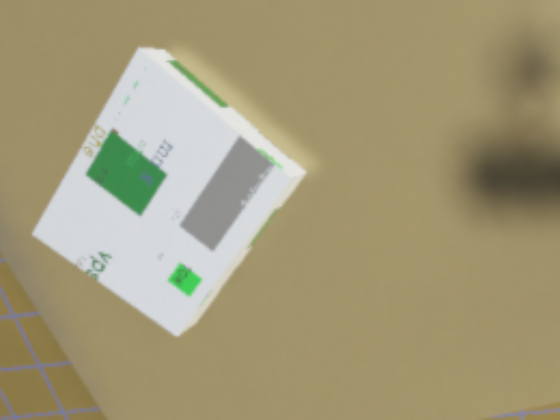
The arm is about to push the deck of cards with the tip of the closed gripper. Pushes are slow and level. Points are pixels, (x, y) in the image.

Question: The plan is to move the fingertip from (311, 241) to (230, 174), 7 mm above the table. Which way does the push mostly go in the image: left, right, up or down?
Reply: left

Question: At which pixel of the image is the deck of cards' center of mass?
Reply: (171, 202)

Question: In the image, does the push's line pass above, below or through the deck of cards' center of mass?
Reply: Above it

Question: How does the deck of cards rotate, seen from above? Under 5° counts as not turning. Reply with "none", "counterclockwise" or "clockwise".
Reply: counterclockwise
